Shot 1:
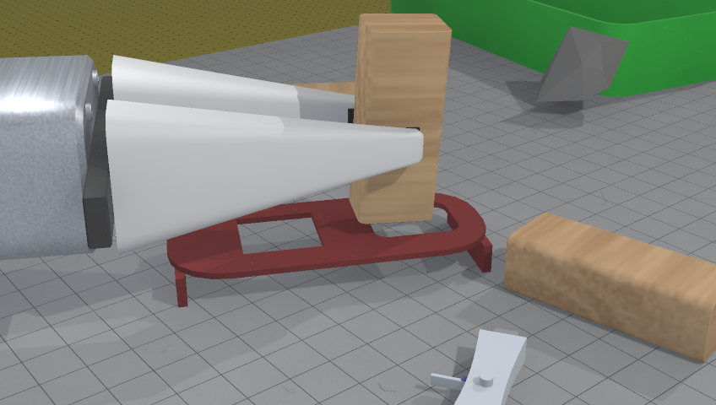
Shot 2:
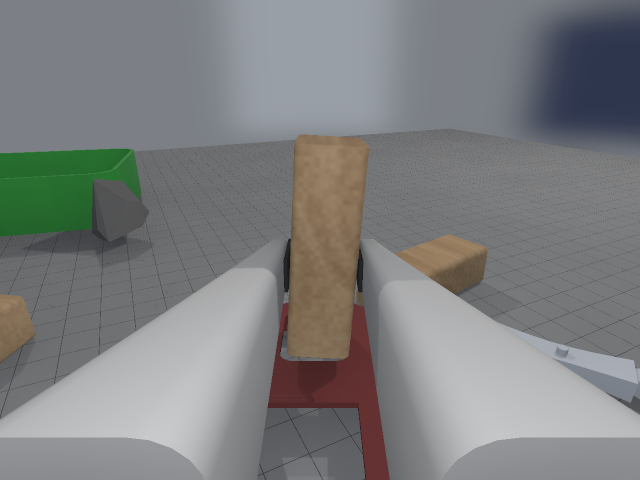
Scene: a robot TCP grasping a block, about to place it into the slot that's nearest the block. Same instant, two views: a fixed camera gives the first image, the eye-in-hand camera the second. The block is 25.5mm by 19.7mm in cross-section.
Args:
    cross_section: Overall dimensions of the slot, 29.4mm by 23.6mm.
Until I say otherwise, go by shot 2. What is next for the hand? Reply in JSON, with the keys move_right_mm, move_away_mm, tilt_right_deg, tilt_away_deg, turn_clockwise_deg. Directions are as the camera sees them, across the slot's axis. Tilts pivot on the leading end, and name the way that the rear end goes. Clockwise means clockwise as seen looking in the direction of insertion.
{"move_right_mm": -1.1, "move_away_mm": 7.9, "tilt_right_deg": -4, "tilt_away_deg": -3, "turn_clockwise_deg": 0}
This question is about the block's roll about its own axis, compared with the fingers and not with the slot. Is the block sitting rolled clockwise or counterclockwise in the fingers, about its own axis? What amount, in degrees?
0.1 degrees counterclockwise
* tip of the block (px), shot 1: [390, 208]
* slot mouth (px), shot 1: [411, 218]
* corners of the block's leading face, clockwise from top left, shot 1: [347, 197], [418, 194], [434, 220], [359, 224]
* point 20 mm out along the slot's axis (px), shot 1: [412, 165]
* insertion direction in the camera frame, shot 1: [0.01, 0.91, 0.41]
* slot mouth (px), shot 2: [314, 334]
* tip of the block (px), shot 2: [318, 335]
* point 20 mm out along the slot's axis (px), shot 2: [314, 285]
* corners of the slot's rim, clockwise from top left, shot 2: [286, 311], [345, 311], [349, 360], [278, 360]
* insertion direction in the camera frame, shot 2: [0.00, 0.92, 0.39]
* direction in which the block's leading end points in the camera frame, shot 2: [-0.06, 0.94, 0.34]
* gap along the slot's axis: 5.2 mm
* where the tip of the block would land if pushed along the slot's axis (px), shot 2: [318, 347]
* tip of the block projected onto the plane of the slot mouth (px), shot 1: [389, 222]
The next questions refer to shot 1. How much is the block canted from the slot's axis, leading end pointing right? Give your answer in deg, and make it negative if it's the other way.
-3.7
